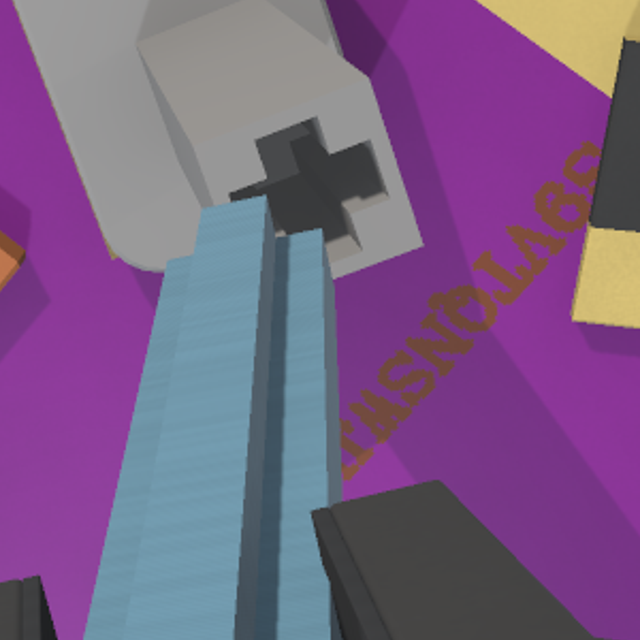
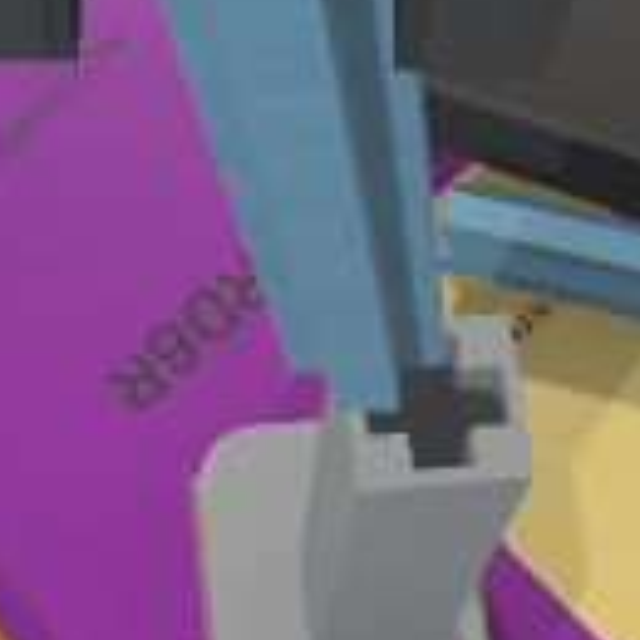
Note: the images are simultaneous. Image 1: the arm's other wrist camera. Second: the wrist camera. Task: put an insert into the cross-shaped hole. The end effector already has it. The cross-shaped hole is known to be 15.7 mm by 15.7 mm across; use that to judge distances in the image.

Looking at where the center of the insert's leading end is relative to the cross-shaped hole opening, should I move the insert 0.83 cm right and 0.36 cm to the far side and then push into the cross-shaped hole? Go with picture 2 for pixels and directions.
Not yet. Tilt the insert's back end 9° right and 5° to the far side, pivoting on its tip. Roll it 7° counterclockwise, as seen from its back end. Then make that move, and guide it straight in.
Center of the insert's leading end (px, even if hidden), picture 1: [250, 270]
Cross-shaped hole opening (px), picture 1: [309, 196]
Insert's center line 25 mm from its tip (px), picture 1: [242, 368]
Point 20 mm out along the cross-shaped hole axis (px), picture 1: [344, 241]
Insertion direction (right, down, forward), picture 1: [0.04, -0.33, 0.94]
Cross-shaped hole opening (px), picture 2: [435, 400]
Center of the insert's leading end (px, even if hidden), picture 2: [367, 342]
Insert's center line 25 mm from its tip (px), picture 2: [341, 225]
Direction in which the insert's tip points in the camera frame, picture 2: [0.11, 0.23, 0.97]
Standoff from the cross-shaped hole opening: 1.72 cm
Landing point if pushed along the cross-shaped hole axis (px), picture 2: [353, 410]
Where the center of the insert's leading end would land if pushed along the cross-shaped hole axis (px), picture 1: [228, 229]
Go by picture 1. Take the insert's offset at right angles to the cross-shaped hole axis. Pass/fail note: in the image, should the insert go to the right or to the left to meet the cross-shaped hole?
To the right
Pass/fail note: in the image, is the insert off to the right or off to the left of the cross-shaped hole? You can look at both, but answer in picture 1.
Off to the left
